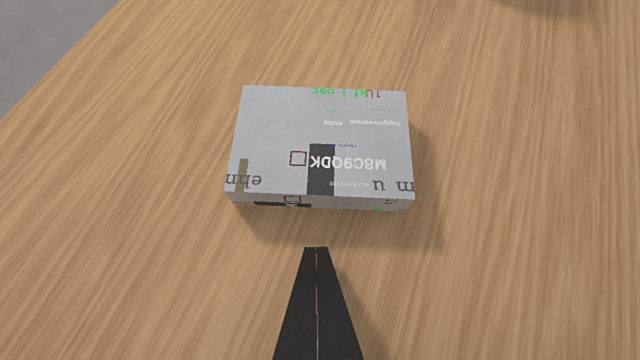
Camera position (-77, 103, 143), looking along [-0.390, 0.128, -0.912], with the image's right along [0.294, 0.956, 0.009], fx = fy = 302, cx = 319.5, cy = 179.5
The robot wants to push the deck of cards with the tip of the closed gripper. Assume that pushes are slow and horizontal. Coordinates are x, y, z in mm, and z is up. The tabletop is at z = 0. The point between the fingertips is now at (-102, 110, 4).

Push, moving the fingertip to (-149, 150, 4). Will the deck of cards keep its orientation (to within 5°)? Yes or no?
No

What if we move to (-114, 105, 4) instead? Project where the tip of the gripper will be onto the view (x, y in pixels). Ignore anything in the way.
(298, 231)
